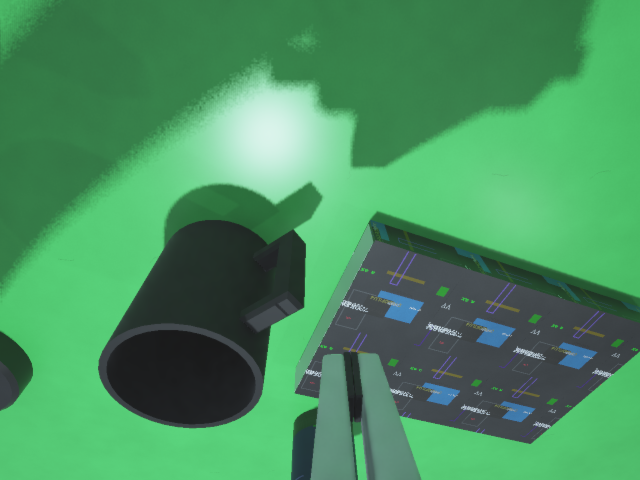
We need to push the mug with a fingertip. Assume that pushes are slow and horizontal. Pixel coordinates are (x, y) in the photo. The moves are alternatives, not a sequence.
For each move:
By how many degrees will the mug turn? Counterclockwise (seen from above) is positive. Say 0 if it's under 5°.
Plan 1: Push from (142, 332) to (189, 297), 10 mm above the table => 0
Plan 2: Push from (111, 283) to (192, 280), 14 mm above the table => 0
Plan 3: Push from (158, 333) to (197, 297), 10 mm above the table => 0
